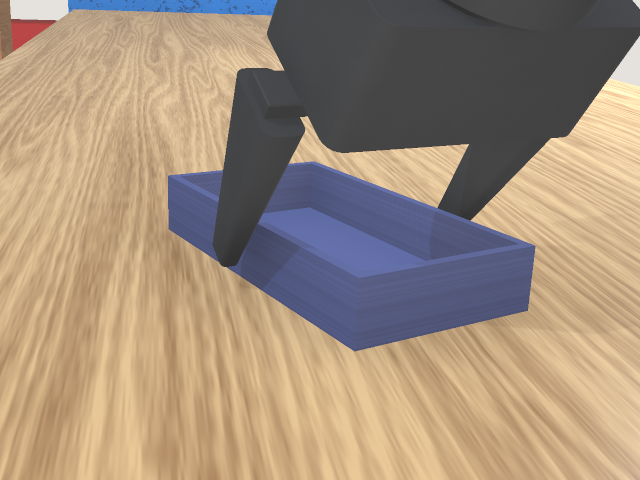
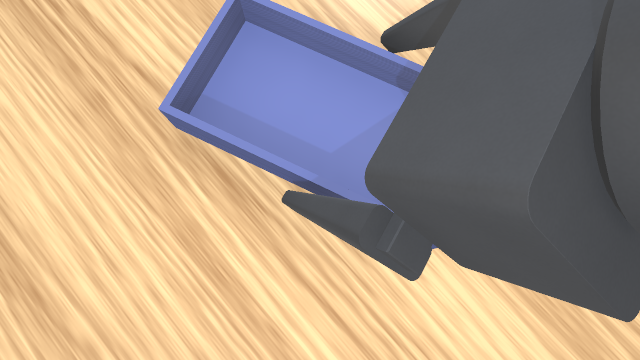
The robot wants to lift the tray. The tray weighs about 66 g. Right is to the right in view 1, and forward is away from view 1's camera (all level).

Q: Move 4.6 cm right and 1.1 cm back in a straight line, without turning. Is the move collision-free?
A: No.
